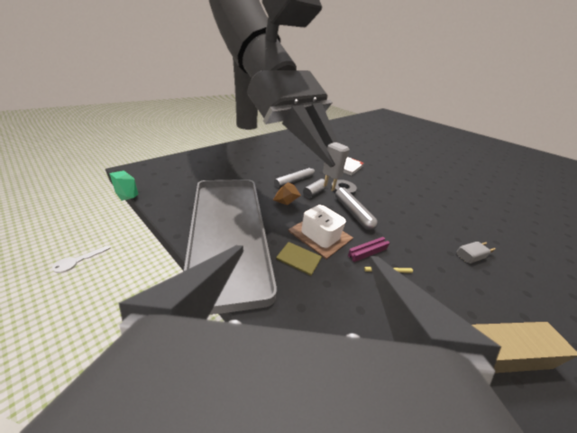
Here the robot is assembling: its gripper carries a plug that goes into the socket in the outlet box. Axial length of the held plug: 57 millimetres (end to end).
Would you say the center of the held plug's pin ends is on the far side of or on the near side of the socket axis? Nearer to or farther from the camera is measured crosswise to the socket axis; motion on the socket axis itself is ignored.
far side
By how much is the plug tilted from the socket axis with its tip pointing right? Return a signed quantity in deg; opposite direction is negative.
0.0
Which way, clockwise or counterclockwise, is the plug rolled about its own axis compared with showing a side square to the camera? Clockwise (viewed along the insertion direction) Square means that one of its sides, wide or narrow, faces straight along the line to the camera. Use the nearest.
clockwise
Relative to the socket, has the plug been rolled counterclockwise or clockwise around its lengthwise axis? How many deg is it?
Can't tell exactly from this view: probably between 29.0° clockwise and 9.0° counterclockwise. A closer look or another angle would help.
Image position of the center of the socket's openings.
(323, 218)
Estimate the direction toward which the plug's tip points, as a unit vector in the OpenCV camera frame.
[-0.10, 0.79, 0.60]
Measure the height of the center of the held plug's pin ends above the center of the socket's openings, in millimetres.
39.1
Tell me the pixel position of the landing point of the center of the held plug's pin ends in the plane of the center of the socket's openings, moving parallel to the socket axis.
(323, 212)
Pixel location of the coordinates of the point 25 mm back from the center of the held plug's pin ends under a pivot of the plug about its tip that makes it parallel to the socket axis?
(333, 170)
